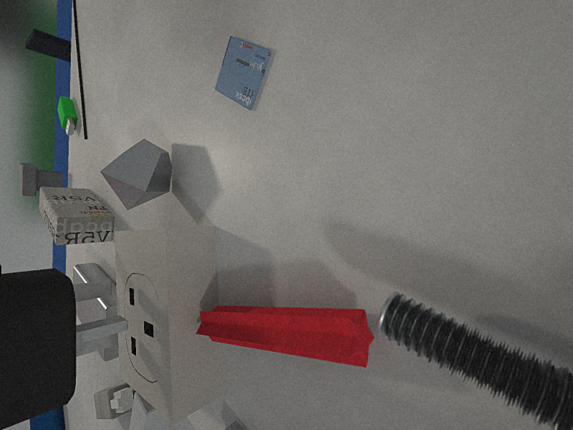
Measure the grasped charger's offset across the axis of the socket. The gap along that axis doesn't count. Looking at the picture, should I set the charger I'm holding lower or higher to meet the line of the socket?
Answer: lower
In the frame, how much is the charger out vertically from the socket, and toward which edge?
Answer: 5.6 mm, toward the top edge
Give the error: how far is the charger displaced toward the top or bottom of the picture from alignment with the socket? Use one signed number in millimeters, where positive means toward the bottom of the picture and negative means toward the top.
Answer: -5.6 mm
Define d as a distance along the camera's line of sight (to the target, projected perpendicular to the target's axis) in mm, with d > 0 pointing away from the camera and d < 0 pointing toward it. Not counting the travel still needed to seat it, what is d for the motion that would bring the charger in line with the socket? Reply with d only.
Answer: -2.0
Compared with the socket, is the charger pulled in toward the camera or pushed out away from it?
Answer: Pushed out
